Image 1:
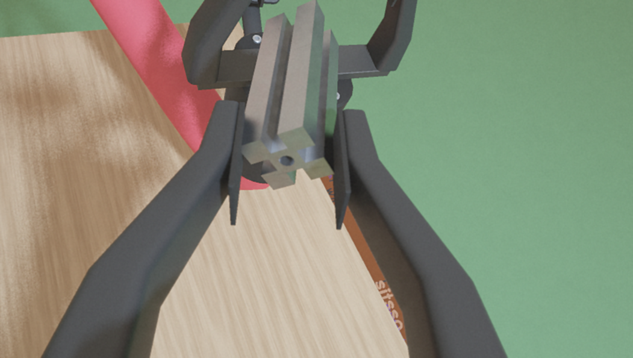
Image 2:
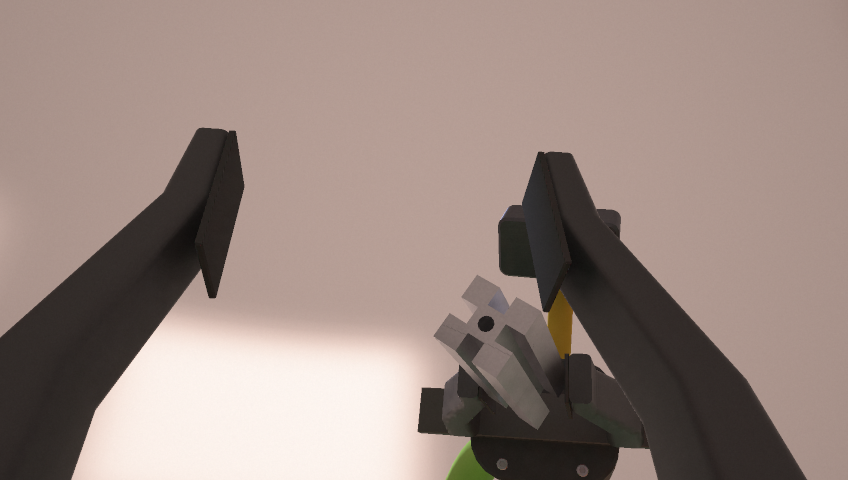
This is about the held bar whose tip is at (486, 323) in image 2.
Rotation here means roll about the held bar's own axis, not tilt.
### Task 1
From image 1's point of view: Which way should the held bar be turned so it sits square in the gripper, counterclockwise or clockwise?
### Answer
clockwise

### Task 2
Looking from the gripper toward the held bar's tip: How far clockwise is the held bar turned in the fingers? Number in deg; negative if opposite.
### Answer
-31.8

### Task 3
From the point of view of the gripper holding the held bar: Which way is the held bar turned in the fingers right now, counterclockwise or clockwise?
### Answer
counterclockwise
